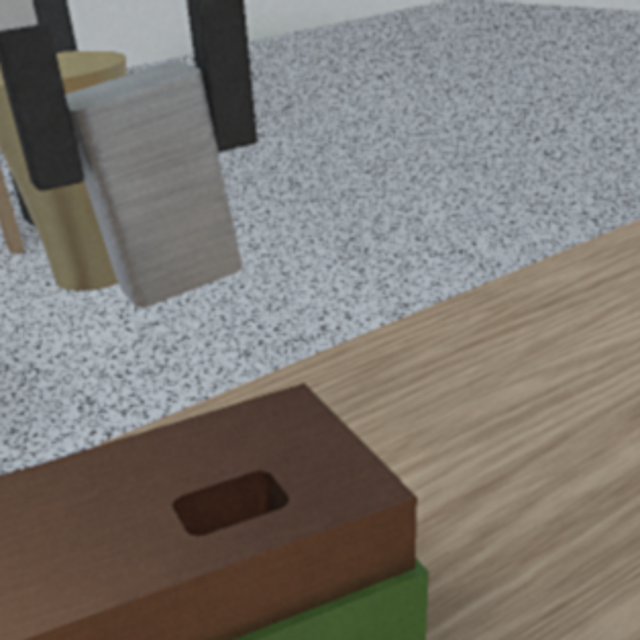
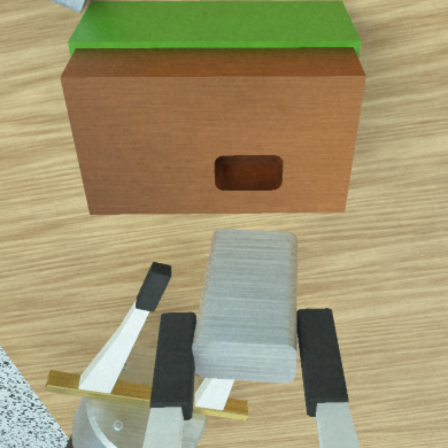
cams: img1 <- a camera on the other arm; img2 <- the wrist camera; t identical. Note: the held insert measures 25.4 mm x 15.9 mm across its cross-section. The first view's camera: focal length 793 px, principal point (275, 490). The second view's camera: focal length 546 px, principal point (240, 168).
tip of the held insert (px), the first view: (181, 277)
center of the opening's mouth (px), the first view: (230, 501)
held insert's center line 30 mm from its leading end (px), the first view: (141, 134)
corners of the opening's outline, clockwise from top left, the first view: (168, 499), (266, 467), (294, 504), (190, 540)
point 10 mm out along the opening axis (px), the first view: (225, 469)
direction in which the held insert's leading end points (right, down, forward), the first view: [0.18, 0.75, 0.64]
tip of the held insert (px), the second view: (254, 249)
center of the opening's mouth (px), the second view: (248, 173)
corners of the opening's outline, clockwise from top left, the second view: (213, 155), (283, 155), (281, 190), (215, 190)
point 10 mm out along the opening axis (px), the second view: (249, 189)
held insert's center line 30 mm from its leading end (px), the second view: (247, 331)
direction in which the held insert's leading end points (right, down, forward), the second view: [0.09, -0.60, 0.80]
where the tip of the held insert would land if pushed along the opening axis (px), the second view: (249, 148)
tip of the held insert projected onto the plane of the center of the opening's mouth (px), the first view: (214, 476)
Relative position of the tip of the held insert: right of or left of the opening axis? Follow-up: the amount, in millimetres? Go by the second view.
right, 1 mm
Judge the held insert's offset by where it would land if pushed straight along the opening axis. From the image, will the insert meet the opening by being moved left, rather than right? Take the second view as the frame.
Yes
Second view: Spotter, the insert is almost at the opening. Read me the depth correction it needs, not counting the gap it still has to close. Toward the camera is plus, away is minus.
-12 mm
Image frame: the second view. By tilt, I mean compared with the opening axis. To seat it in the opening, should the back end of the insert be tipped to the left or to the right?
right
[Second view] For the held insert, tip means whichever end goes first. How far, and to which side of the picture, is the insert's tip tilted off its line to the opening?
5.9° to the right
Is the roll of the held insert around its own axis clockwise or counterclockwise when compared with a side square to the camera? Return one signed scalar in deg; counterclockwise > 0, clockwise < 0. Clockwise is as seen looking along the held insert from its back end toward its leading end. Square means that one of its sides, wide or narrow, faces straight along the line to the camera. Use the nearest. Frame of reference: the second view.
4.4
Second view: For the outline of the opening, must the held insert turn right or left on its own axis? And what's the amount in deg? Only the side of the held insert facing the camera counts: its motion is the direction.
right, 1.7 degrees
